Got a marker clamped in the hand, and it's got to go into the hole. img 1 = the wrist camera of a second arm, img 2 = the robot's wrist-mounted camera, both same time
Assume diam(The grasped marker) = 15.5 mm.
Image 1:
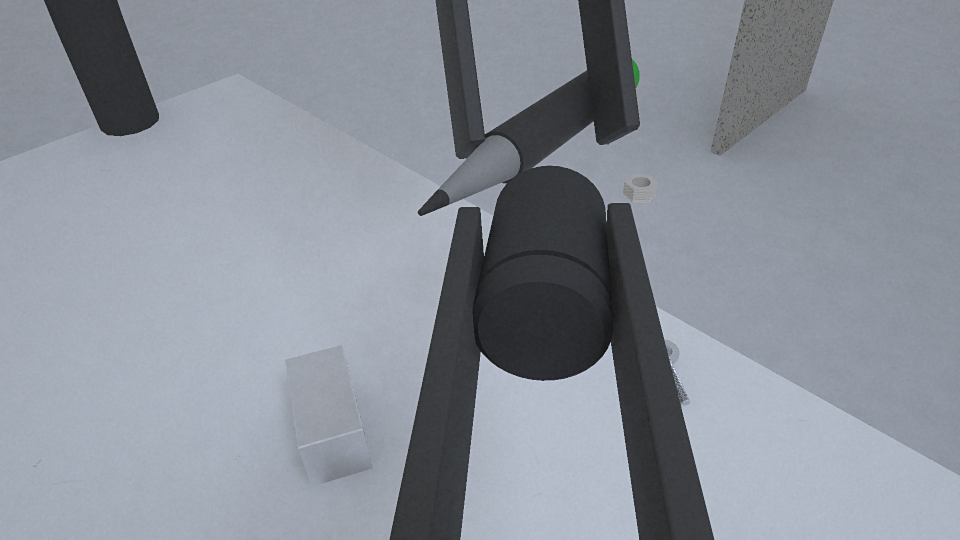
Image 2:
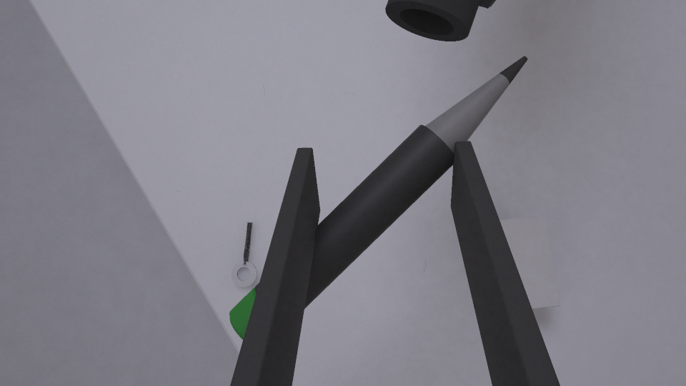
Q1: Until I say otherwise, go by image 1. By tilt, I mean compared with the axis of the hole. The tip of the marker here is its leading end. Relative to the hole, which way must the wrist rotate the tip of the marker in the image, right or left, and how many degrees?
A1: Right, 26 degrees

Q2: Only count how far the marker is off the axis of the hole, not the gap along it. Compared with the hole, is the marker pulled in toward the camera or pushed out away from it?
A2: Pushed out

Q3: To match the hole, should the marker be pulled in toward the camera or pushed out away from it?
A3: Pulled in

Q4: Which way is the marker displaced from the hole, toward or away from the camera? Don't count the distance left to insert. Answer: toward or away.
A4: away

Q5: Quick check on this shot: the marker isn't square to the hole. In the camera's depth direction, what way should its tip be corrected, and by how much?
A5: Toward the camera, 8°

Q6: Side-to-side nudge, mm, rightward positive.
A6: 30.5 mm

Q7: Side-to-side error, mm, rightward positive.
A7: -30.5 mm

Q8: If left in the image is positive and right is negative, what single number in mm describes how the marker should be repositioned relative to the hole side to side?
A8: -30.5 mm
